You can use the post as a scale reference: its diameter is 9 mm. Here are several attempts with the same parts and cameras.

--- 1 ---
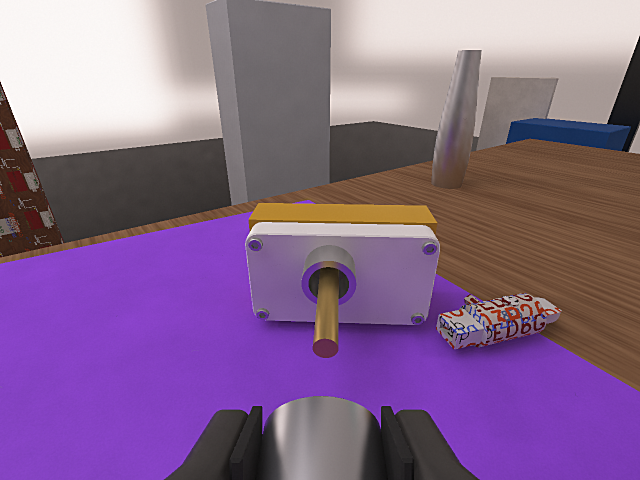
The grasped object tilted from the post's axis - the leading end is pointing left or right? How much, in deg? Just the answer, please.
left, 2°
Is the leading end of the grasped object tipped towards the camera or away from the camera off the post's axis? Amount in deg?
towards, 2°
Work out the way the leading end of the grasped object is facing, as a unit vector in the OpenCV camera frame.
[0.01, -0.50, 0.87]
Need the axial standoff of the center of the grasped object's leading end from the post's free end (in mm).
41.8 mm

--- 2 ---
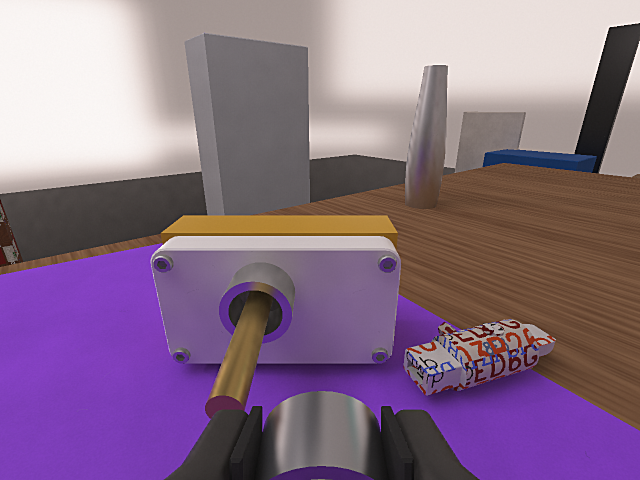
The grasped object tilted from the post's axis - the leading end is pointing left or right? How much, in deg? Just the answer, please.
0°
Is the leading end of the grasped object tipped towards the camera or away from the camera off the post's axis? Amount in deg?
towards, 1°
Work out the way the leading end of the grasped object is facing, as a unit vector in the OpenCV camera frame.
[0.00, -0.40, 0.92]
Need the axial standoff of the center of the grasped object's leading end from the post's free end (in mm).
6.3 mm

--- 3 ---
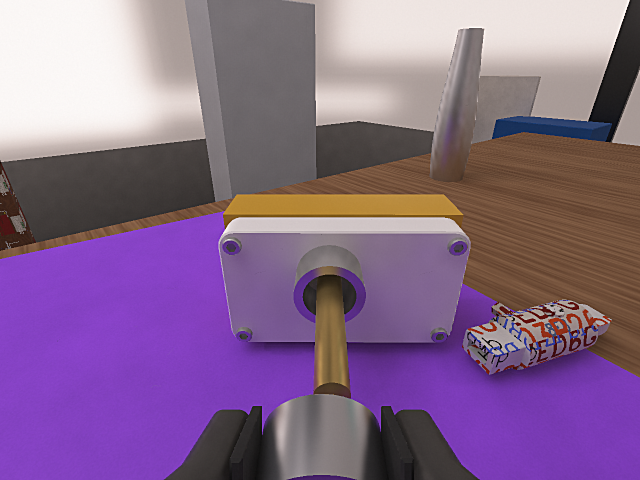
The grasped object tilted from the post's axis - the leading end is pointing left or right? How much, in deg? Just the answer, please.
0°
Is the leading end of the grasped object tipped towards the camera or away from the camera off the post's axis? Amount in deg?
0°
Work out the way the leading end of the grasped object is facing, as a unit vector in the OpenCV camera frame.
[0.00, -0.46, 0.89]
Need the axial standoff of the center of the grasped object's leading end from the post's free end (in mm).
9.3 mm

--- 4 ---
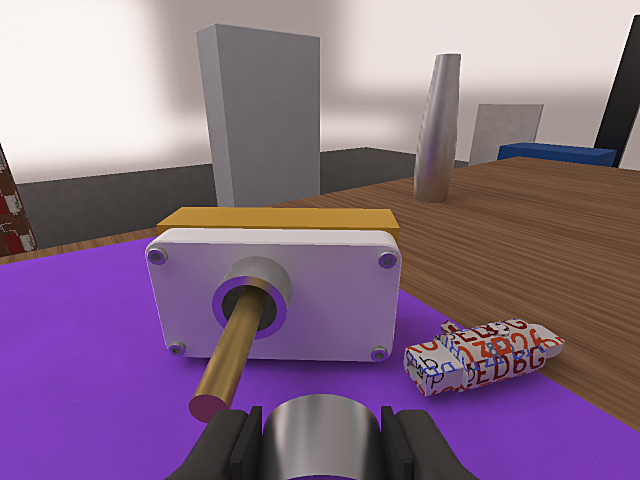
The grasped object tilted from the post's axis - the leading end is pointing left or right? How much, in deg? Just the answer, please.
left, 3°
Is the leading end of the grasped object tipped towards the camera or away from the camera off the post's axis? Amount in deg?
towards, 3°
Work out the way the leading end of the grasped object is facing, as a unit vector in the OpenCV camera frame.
[0.00, -0.46, 0.89]
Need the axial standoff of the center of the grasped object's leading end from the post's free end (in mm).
3.5 mm
